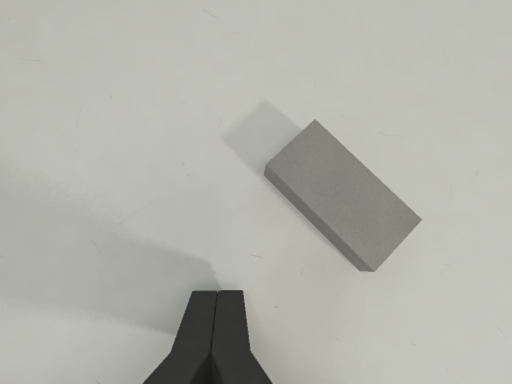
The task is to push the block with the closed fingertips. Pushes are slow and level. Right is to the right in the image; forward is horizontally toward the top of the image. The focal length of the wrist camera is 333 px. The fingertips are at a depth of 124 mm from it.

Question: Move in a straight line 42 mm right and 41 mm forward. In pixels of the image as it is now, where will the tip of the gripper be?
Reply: (326, 207)

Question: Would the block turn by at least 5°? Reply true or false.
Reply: false

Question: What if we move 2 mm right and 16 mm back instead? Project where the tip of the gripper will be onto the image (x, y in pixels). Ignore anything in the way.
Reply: (223, 363)
